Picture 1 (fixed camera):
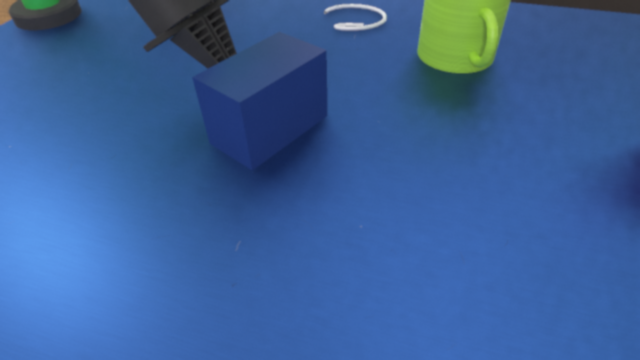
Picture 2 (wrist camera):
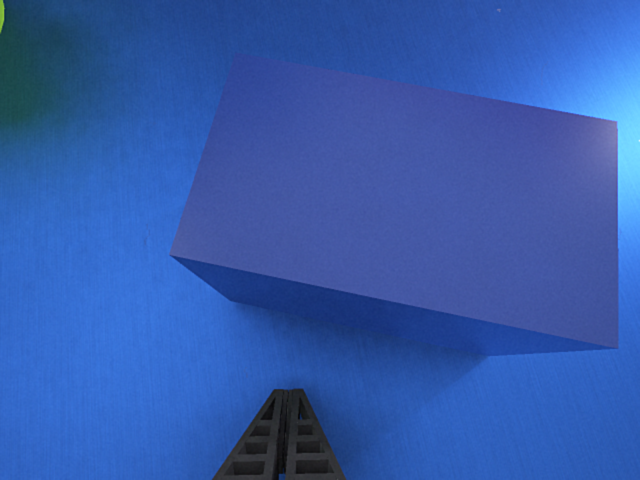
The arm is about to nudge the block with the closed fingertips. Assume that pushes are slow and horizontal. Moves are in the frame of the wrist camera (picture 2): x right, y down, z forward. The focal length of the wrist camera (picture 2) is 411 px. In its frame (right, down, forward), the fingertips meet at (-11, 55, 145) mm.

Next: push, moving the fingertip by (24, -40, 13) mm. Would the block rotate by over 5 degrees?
No

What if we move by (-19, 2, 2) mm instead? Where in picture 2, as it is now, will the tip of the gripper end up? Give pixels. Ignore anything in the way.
(235, 398)

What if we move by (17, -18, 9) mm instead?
(337, 339)
